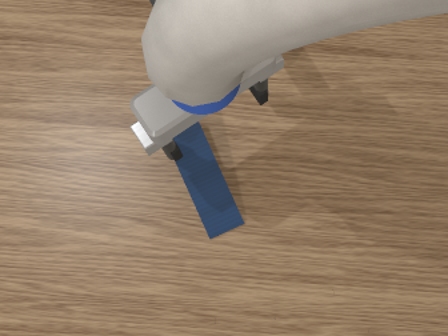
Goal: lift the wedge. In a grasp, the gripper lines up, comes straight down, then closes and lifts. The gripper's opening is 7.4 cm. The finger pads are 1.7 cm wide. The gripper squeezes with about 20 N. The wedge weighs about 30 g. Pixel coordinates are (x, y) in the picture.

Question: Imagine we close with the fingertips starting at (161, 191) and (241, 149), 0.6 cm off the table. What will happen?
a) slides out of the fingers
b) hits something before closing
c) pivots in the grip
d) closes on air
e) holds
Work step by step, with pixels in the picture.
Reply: Way in: clear.
The fingers overlap it by 0.9 cm from their tips.
Width at the pads: 3.1 cm
Once gripped, the pads press on it head-on.
Weight: about 30 g
Center of mass: (198, 167), 0.3 cm horizontally from the middle of where it's gripped
The pads can hold that.
Answer: e
